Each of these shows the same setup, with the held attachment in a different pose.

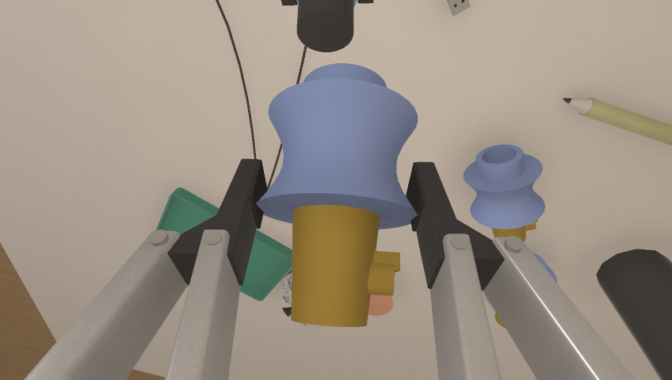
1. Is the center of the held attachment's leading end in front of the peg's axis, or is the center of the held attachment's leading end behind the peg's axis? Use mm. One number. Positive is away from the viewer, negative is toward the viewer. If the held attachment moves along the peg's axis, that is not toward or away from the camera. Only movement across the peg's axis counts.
0

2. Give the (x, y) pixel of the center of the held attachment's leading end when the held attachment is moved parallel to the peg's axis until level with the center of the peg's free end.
(345, 33)

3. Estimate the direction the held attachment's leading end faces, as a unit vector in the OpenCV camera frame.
[0.07, -0.96, 0.28]

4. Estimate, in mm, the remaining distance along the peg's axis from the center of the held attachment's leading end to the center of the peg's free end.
28 mm

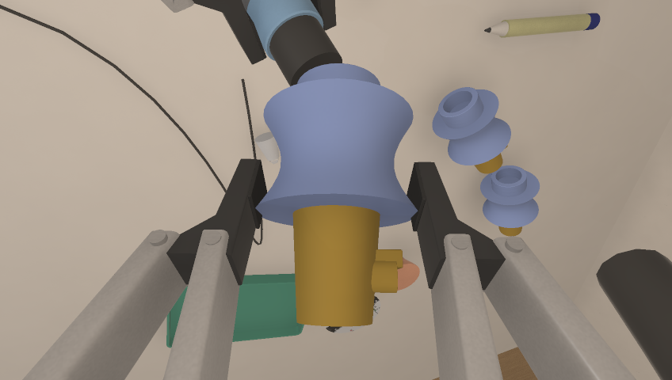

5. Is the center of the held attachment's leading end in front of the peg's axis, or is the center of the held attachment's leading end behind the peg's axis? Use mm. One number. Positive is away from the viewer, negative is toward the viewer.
-1

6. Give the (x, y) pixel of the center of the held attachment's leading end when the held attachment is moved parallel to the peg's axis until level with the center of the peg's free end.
(324, 67)

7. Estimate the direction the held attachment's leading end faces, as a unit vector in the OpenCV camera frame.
[0.02, -0.96, 0.29]

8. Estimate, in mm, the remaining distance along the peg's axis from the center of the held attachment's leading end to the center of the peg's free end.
12 mm

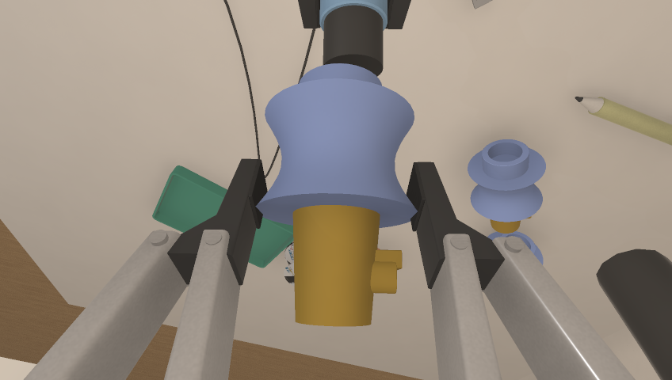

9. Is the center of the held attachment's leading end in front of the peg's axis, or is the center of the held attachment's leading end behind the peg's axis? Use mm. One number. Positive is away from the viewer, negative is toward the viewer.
0

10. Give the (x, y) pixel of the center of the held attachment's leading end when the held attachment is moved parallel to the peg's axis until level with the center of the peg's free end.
(340, 69)

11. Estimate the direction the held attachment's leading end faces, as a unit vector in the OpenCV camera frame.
[0.03, -0.96, 0.29]

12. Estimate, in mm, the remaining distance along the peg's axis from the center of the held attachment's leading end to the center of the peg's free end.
9 mm

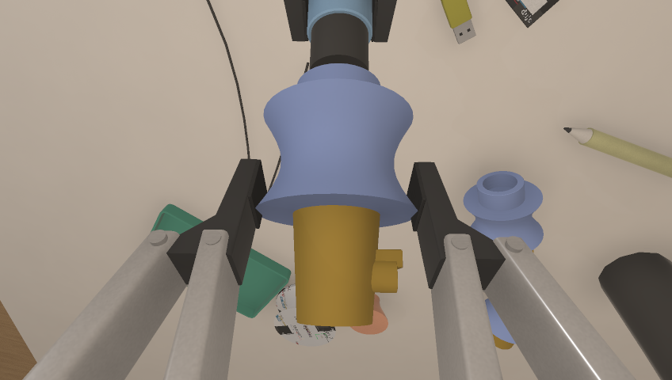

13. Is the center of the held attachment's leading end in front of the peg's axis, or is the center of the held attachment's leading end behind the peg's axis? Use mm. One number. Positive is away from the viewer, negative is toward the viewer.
0

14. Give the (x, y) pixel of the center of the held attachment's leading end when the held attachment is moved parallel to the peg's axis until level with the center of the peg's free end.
(339, 74)

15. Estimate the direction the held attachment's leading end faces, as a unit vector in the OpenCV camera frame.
[0.02, -0.96, 0.29]

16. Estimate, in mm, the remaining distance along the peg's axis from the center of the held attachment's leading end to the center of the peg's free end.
7 mm

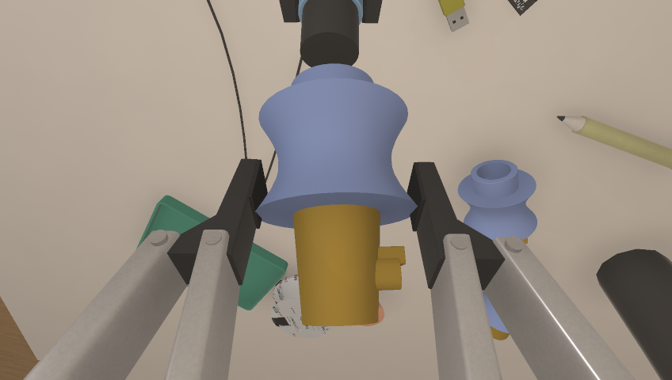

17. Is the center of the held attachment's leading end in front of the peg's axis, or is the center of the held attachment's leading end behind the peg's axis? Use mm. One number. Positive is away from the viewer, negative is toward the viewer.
1

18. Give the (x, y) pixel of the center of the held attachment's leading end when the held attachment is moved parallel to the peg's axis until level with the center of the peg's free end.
(333, 56)

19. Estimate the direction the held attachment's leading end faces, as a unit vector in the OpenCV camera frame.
[-0.03, -0.95, 0.30]

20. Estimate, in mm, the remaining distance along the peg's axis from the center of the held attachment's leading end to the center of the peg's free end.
17 mm

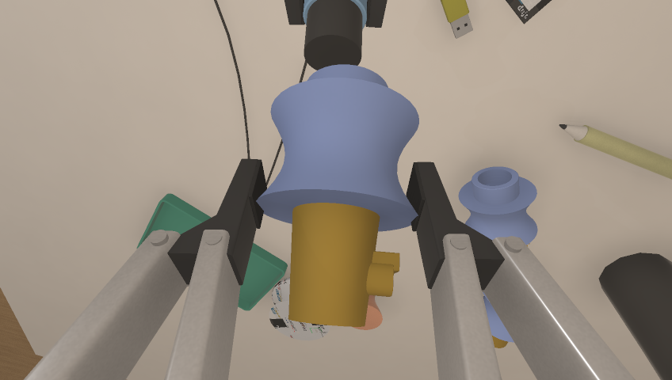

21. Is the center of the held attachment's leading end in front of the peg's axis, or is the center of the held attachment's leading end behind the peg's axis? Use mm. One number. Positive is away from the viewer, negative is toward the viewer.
0

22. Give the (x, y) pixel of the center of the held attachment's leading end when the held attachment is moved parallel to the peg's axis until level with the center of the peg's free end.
(348, 57)

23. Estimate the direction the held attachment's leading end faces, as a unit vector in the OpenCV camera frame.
[0.09, -0.95, 0.31]

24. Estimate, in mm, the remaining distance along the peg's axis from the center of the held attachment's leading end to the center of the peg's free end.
17 mm

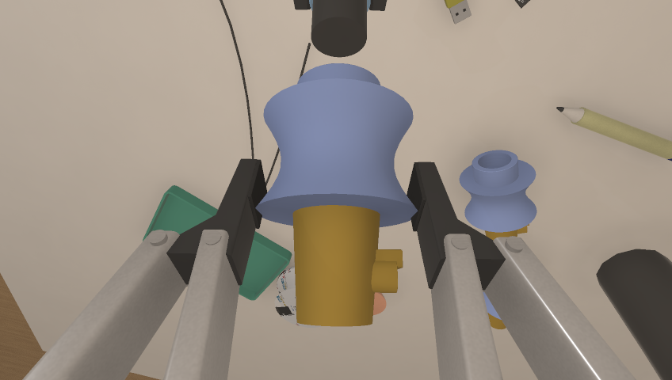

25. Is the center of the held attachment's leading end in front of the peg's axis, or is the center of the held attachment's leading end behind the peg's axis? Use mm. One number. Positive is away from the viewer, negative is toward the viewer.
-3

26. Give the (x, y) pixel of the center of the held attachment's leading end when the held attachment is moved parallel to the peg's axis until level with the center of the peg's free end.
(340, 33)

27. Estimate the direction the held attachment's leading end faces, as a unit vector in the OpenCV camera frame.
[0.02, -0.96, 0.29]

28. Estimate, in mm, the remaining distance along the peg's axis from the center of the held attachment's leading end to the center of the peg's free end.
28 mm
